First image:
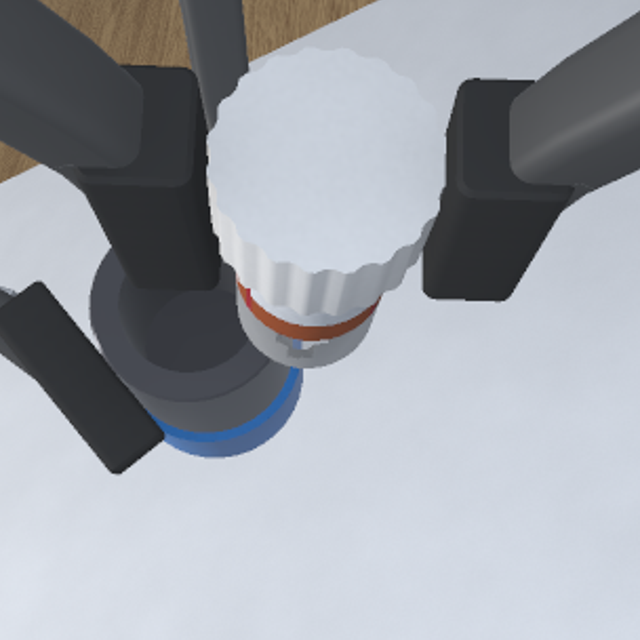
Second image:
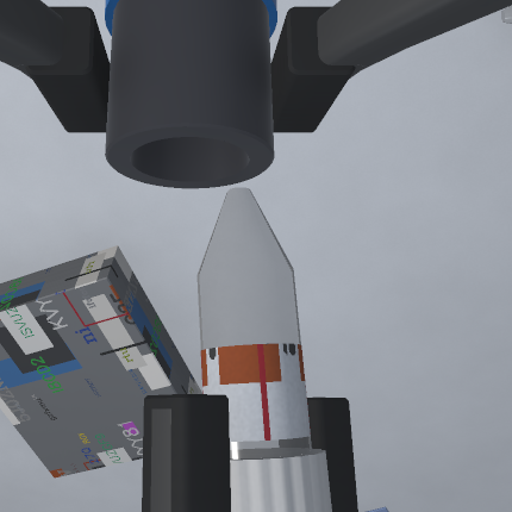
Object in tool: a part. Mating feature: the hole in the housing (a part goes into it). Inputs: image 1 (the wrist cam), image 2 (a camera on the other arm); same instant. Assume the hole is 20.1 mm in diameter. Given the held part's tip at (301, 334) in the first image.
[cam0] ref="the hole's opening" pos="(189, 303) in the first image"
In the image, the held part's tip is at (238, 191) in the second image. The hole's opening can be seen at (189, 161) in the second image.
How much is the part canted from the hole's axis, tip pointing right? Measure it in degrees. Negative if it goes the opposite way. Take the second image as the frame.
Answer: -3
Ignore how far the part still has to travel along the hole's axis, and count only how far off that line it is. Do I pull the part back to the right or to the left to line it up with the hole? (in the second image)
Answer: left
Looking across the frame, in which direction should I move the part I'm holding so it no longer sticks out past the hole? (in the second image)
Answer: To the left.
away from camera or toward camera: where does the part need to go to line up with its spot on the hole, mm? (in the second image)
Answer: toward camera, 14.1 mm
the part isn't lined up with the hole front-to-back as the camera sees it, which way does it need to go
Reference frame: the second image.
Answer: forward, toward the camera
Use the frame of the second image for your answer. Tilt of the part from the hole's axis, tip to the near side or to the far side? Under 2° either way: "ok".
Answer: ok
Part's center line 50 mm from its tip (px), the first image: (322, 197)
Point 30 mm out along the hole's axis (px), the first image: (160, 232)
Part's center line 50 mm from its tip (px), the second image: (260, 479)
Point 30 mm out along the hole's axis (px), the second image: (188, 343)
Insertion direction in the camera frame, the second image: [0.01, -0.94, 0.33]
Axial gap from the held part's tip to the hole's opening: 0.4 mm
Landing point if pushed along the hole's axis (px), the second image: (238, 188)
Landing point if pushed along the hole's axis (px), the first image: (301, 335)
